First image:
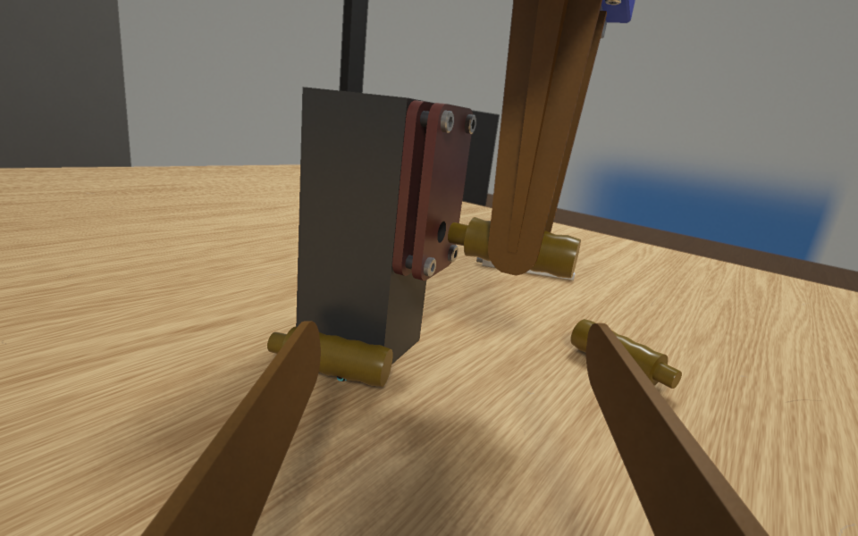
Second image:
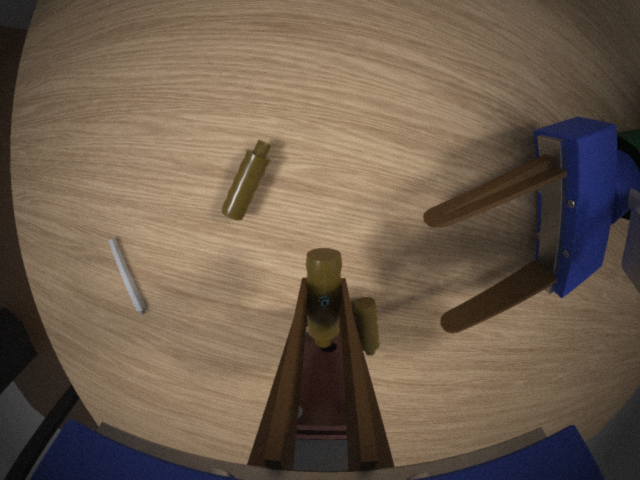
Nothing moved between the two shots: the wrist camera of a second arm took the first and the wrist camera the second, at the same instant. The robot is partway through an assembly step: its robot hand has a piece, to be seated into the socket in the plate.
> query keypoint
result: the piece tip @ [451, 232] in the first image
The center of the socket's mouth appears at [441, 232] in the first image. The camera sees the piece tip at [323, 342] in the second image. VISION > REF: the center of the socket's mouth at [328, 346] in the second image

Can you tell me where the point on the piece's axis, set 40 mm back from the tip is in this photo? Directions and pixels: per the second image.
[323, 267]

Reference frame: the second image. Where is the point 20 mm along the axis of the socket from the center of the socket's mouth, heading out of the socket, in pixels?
[329, 313]

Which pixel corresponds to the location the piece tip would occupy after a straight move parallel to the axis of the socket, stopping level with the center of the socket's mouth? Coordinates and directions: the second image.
[323, 346]

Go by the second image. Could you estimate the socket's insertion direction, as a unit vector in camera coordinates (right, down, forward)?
[0.02, 0.93, 0.36]

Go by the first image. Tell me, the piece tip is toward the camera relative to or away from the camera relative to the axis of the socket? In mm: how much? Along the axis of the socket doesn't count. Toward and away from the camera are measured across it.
away, 2.4 mm

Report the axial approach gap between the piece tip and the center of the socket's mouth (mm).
3.0 mm

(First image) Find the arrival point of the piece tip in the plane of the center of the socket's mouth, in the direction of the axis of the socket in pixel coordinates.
[444, 231]

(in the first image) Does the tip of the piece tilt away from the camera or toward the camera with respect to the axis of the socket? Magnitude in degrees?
0.0°

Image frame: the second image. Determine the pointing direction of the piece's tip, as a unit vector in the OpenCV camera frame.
[0.02, 0.93, 0.36]

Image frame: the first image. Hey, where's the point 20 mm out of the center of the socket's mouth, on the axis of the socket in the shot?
[493, 242]

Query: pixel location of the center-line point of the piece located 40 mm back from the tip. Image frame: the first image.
[558, 255]

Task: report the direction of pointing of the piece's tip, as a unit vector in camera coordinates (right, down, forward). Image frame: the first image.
[-0.91, -0.22, 0.36]

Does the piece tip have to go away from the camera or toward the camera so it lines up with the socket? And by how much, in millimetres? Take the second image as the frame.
0.0 mm

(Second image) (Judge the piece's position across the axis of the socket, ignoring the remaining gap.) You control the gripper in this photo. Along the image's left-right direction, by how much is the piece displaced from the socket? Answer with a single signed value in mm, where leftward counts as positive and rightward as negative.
+2.5 mm

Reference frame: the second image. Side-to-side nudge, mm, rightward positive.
2.5 mm
